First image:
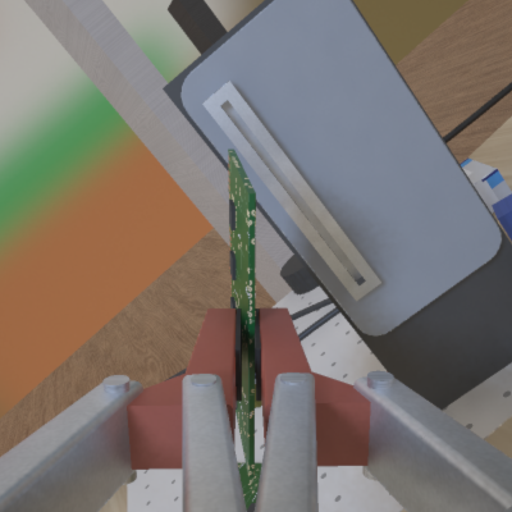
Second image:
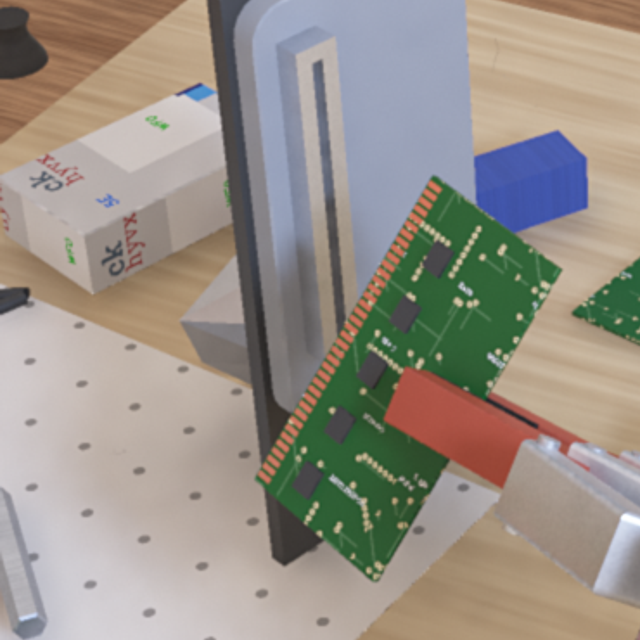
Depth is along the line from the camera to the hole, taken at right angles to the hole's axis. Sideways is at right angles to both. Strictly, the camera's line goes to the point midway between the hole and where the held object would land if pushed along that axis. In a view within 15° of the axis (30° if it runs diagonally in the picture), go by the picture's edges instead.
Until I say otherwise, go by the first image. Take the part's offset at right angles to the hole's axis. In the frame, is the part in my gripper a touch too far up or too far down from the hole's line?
down
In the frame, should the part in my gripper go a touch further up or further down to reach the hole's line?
up
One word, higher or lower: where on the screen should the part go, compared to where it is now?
higher
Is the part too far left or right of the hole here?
left
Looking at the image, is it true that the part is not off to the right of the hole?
Yes
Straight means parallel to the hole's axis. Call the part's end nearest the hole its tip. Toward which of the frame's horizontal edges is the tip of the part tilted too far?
Toward the top edge
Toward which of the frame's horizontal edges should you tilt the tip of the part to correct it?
Toward the bottom edge
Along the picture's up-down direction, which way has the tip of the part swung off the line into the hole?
Upward
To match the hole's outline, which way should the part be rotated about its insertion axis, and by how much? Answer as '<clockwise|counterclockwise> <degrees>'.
counterclockwise 38
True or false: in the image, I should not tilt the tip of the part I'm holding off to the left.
True
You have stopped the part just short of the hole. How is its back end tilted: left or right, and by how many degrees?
Right, 5°
